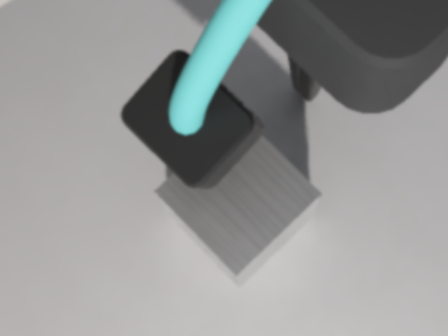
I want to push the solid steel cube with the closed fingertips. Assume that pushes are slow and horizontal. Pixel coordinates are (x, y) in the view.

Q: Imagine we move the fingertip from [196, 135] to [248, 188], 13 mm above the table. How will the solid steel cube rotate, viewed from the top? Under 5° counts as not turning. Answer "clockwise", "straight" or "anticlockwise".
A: clockwise
